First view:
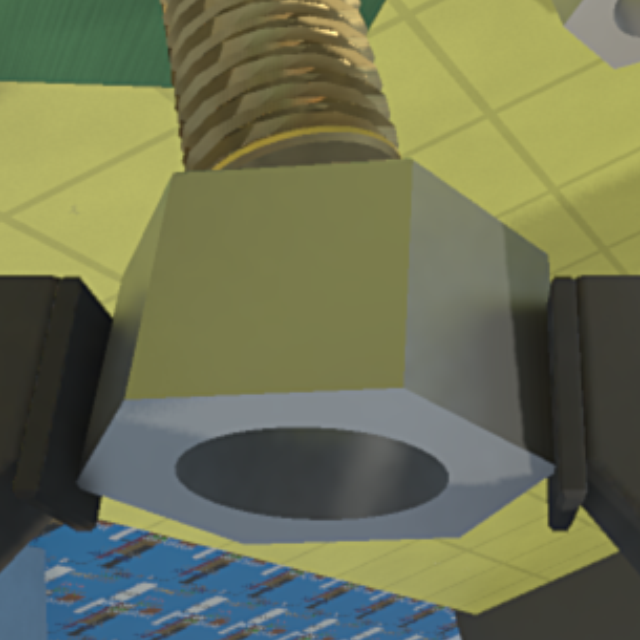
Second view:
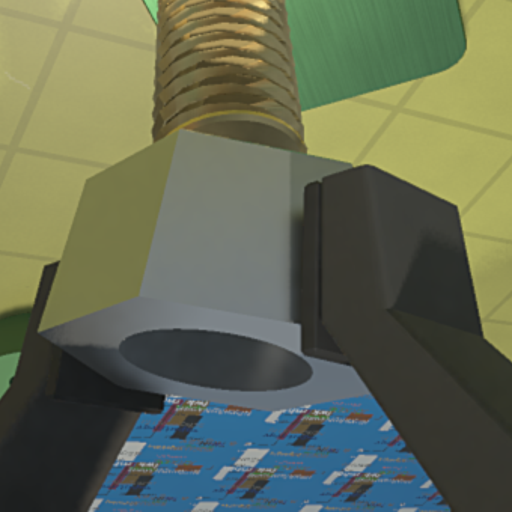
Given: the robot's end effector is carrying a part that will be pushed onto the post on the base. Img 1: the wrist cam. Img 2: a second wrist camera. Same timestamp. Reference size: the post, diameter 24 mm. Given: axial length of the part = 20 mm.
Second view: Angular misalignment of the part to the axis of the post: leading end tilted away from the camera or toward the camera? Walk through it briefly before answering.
If it were straight, the part would be seen about 55° from end-on
It's seen about 66° from end-on
Its rear end leans 66 - 55 = 11° away from the camera, so its leading end points toward the camera
Answer: Toward

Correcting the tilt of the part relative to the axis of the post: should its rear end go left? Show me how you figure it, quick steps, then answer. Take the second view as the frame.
Leading end at [242, 207]
20 mm back along its center line: [216, 359]
If it were straight, that would be at [251, 347]
The difference has a component of 36.1 px left
At about 8.14 px/mm, that's 36.1 / 8.14 = 4.4 mm
Its rear end leans asin(4.4 / 20) = 13° that way, so its leading end points right
Answer: No

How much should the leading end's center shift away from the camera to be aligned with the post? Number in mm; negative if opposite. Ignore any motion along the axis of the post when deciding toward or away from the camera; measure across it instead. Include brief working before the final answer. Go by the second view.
The second view: leading end at [242, 207], post at [230, 168]
The first view: leading end at [332, 263], post at [301, 200]
Let g be the gap along the axis, d the offset away from the second view's camera, and s the offset to the right in the second view
s ≈ 1.4 mm
In the second view it looks 5.5 mm out along the axis: 0.79 g + 0.61 d = 5.5
In the first view it looks 1.8 mm across the axis (right is positive): -0.67 d + 0.74 s = 1.8
Solving: g = 7.8 mm, d = -1.1 mm
Answer: 1.1

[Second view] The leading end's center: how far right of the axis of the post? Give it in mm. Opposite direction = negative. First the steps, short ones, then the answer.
Leading end at [242, 207], post at [230, 168]
Gap along the axis ≈ 7.8 mm
Pushed straight on, it lands at [239, 162]
Its miss has a component of 9.4 px right
Scale that way ≈ 6.71 px/mm
Offset = 9.4 / 6.71 = 1.4 mm
Answer: 1.4
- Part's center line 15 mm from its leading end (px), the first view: [318, 415]
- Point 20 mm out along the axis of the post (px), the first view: [339, 384]
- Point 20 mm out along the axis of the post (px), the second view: [237, 293]
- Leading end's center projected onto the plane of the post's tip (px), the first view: [318, 196]
